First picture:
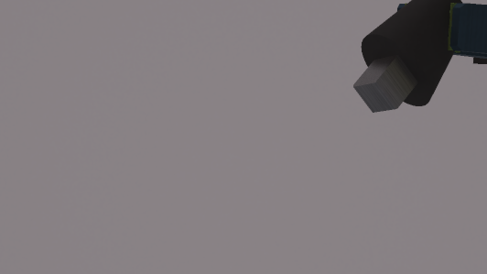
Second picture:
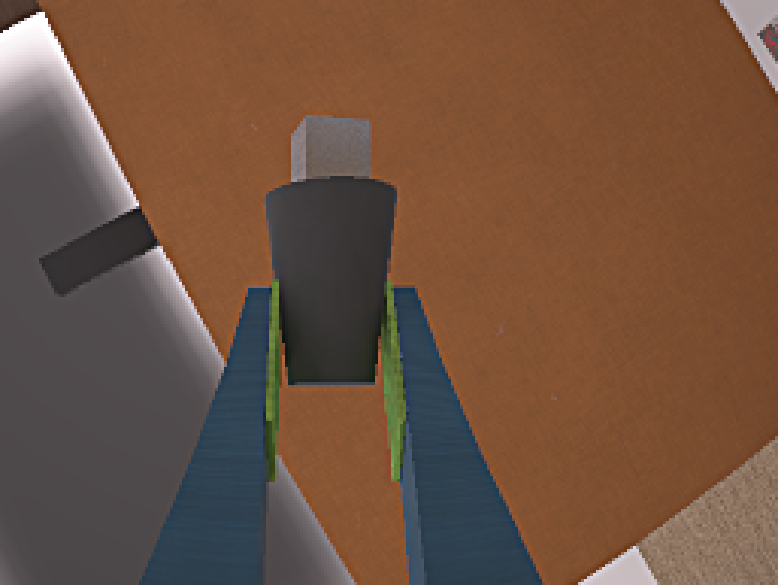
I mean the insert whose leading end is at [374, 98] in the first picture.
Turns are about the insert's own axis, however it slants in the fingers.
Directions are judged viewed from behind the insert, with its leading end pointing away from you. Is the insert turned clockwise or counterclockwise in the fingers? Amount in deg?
13 deg clockwise
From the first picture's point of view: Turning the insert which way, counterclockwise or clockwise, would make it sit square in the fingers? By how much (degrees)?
13 deg clockwise
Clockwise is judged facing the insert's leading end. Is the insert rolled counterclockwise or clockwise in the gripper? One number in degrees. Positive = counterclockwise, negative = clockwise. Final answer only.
13
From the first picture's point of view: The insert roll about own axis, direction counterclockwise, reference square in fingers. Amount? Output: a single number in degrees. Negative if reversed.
13
